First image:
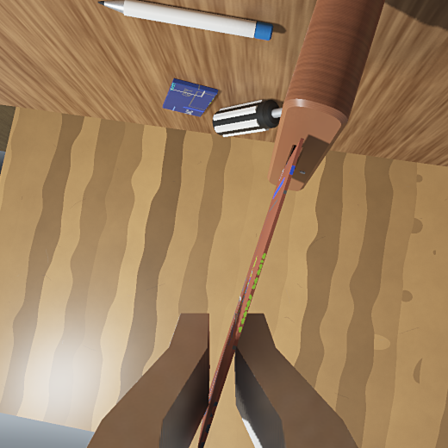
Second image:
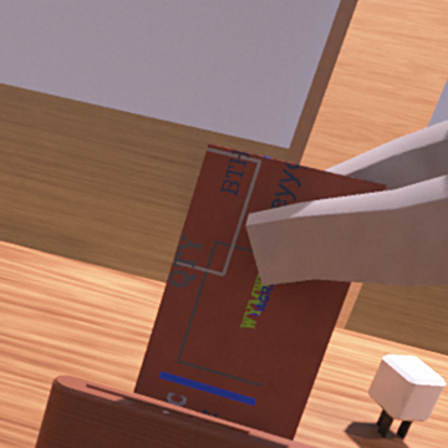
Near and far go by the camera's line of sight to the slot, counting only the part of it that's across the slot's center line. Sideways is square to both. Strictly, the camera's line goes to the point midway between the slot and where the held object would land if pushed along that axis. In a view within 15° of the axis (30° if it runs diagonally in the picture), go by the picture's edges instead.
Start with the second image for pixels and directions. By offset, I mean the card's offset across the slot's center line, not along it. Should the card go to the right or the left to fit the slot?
It should go to the left.
